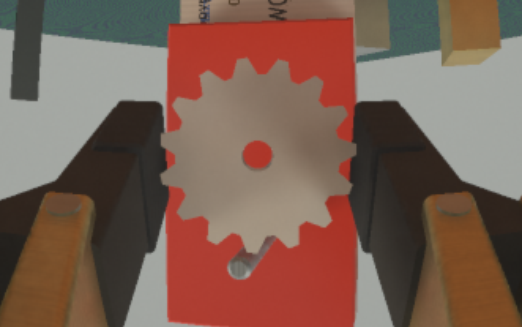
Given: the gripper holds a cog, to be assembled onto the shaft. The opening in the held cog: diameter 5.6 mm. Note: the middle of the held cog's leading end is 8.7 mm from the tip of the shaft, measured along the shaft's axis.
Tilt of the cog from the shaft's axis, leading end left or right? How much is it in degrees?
10° left
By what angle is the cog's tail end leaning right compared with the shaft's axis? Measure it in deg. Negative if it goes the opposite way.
+10
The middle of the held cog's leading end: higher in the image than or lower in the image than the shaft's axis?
Higher
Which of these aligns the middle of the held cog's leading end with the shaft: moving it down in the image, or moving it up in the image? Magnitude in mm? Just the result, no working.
26 mm down
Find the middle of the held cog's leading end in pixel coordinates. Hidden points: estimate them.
x=257, y=154
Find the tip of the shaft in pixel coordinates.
x=238, y=269
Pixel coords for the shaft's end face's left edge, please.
x=230, y=268
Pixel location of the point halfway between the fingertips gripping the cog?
x=258, y=154
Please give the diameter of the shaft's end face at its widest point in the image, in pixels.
17
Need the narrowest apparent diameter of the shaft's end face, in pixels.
15
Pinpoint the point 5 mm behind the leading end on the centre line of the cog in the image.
x=257, y=155
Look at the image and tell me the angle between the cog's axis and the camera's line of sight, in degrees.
3
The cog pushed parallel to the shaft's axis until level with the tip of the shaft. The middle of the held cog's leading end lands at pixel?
x=264, y=152
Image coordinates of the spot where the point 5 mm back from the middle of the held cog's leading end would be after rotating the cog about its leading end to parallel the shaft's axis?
x=252, y=155
